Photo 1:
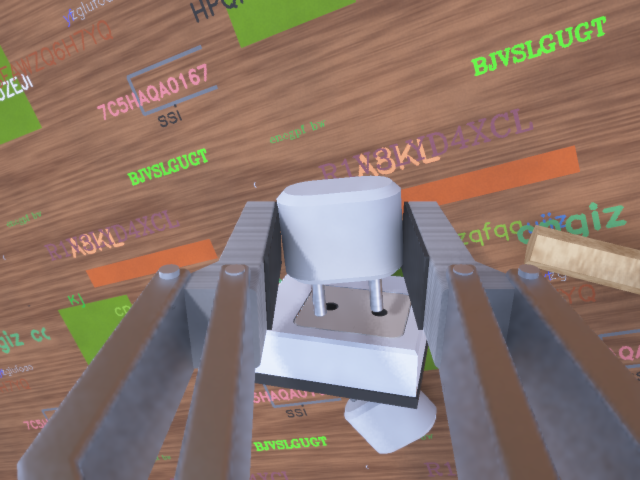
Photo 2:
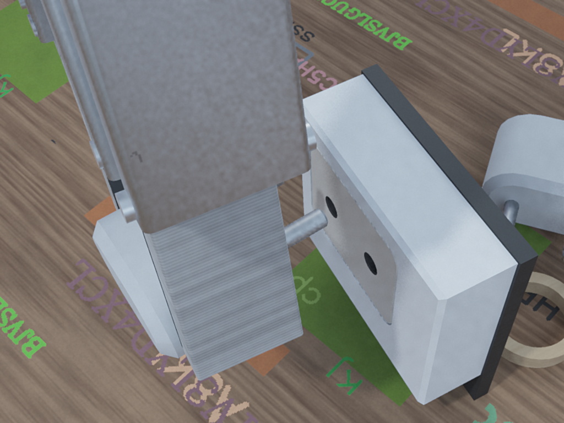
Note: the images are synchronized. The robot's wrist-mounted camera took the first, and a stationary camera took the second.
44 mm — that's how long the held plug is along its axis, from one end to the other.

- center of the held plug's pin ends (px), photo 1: (348, 311)
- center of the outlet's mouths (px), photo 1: (354, 309)
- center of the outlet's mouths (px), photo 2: (350, 234)
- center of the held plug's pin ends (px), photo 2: (301, 194)
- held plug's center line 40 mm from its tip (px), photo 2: (142, 284)
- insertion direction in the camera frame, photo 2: [0.89, -0.40, 0.23]
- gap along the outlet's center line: 11.4 mm
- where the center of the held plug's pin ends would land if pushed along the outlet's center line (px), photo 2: (346, 174)
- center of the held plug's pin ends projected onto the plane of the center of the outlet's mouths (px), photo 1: (349, 340)
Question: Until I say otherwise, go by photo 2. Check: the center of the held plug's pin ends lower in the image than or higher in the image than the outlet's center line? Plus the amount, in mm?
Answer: higher, 13.2 mm
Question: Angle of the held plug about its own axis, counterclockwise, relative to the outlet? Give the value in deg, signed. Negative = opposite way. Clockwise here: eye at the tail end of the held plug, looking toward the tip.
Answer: 16
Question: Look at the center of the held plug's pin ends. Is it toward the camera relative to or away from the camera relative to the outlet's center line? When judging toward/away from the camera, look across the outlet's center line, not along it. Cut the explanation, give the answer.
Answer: toward
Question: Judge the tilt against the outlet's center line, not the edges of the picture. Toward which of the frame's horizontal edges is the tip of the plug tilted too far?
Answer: Toward the top edge
